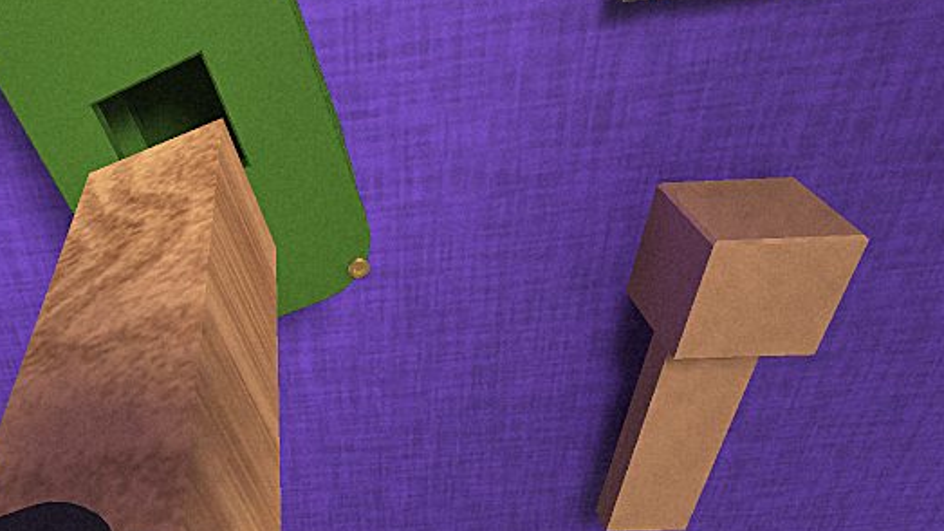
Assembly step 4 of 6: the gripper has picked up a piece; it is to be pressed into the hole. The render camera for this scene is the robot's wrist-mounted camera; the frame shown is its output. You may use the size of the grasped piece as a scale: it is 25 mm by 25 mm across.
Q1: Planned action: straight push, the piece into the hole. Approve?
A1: No. Shift the piece 4.1 mm left and 2.2 mm away from the camera. Then push it straight in.

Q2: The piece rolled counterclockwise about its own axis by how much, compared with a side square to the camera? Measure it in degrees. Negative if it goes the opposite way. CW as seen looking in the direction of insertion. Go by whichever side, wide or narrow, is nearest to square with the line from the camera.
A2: 33
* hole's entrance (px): [171, 137]
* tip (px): [184, 210]
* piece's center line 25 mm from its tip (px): [173, 284]
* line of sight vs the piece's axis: 26 degrees
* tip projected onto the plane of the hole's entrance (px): [191, 130]
